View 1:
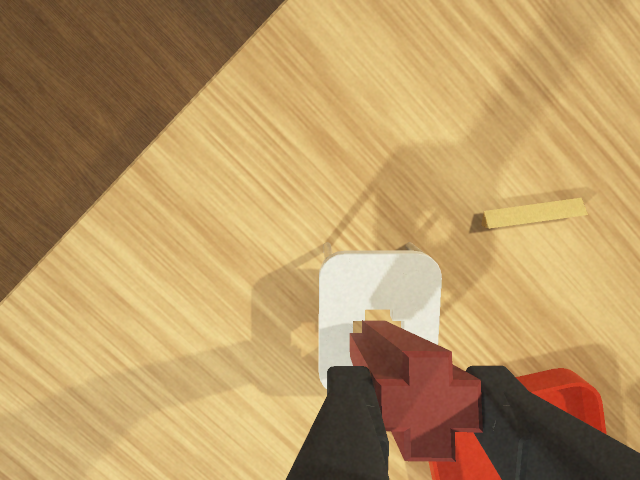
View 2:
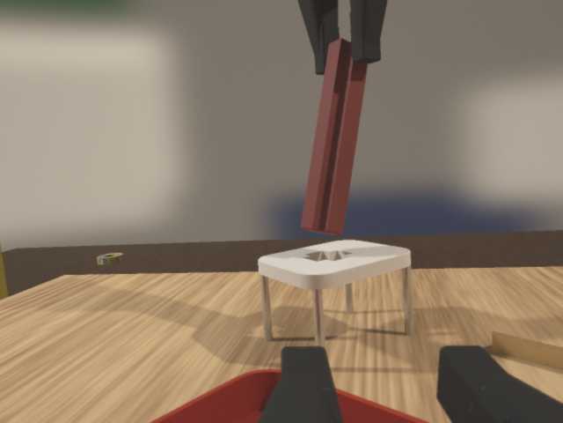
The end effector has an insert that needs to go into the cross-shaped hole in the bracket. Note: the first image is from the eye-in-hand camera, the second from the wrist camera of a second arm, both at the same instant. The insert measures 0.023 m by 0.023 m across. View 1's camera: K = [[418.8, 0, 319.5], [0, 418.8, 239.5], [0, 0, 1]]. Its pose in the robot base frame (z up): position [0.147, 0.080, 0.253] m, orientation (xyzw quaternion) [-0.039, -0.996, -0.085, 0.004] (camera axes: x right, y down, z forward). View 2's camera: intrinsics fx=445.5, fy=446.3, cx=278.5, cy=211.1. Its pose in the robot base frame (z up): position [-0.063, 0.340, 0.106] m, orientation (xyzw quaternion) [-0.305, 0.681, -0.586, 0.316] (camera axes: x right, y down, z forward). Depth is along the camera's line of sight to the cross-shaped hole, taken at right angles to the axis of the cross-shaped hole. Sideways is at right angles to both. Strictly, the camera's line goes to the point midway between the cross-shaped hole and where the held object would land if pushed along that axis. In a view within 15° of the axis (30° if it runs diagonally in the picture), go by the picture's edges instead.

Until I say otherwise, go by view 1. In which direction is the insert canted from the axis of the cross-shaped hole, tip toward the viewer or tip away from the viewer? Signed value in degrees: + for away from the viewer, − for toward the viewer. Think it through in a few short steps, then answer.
Tip at (373, 344)
50 mm back along its center line: (388, 360)
If it were straight, that would be at (392, 401)
The difference has a component of 36.6 px toward the viewer
At about 2.54 px/mm, that's 36.6 / 2.54 = 14.4 mm
Its rear end leans asin(14.4 / 50) = 17° that way, so its tip points away from the viewer
So: 17

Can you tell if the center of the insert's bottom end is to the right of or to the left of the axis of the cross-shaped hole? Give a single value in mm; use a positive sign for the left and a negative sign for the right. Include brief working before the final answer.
Tip at (373, 344), cross-shaped hole at (378, 334)
Gap along the axis ≈ 12.9 mm
Pushed straight in, it lands at (369, 333)
Its miss has a component of 8.0 px to the left
Scale that way ≈ 1.95 px/mm
Offset = 8.0 / 1.95 = 4.1 mm
So: 4.1
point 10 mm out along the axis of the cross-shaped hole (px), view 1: (381, 342)
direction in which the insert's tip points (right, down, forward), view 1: [0.02, 0.13, 0.99]
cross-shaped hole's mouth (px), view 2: (327, 255)
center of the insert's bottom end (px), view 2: (321, 232)
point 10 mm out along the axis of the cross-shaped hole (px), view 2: (326, 238)
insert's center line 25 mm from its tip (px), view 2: (327, 190)
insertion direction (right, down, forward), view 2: [0.07, 0.99, 0.11]
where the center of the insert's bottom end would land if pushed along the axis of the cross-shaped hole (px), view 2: (322, 254)
